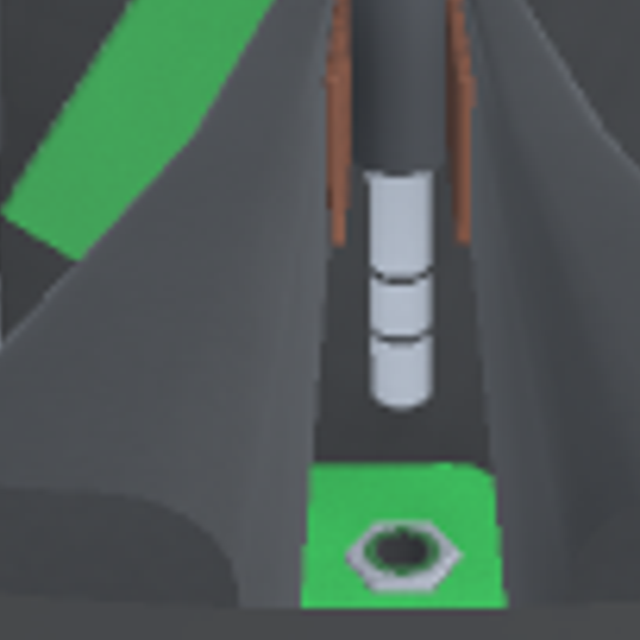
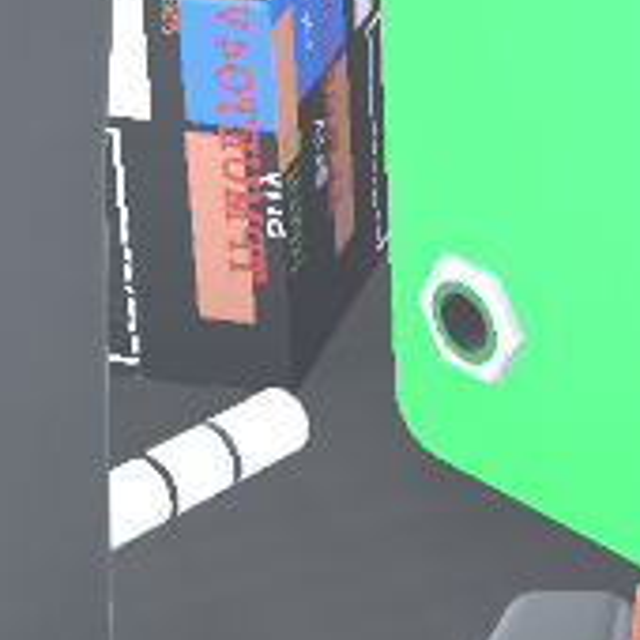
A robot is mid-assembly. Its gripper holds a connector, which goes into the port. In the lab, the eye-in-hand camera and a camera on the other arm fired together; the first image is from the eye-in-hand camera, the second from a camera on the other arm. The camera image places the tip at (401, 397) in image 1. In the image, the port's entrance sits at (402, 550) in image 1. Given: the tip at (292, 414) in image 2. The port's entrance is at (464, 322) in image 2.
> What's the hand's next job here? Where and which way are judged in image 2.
It's lined up and straight, so push it straight in.

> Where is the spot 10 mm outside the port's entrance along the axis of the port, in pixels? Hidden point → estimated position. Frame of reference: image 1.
(402, 486)

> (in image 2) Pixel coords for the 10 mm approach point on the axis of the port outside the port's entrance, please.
(390, 361)

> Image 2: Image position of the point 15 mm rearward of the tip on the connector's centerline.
(169, 479)

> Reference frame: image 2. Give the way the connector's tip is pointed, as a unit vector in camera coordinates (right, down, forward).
[0.66, -0.36, 0.66]

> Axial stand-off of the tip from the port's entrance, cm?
2.3 cm

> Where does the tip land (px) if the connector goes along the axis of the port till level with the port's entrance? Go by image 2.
(464, 322)

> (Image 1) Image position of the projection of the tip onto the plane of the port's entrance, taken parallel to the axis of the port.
(402, 550)
